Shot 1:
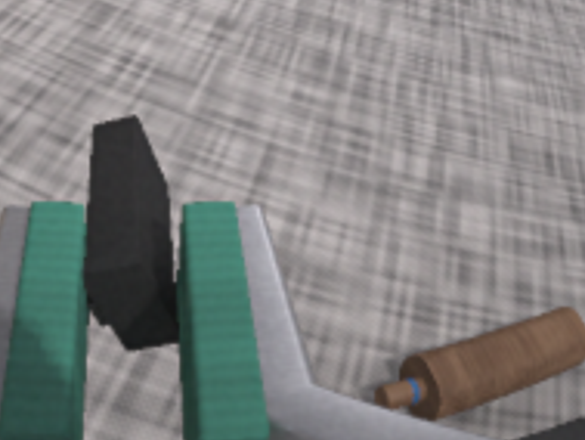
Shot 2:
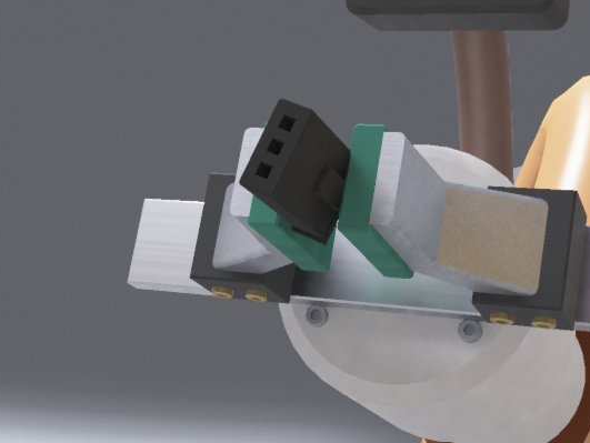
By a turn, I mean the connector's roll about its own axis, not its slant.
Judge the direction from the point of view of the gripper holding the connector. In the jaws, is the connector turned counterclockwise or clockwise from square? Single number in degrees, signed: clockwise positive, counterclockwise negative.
-18.2

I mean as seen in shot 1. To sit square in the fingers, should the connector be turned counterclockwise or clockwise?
clockwise

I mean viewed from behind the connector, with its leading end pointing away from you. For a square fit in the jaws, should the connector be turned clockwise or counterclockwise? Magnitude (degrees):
clockwise, 18.2°

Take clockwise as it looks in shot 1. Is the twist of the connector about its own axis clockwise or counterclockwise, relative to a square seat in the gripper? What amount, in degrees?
counterclockwise, 18.2°
